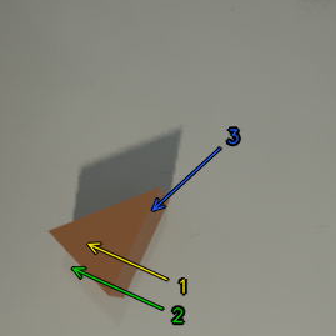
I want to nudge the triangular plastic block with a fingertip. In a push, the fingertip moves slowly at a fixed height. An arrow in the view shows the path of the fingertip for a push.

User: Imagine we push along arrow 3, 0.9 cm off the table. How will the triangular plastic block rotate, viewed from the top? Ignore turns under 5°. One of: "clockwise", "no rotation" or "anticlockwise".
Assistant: no rotation
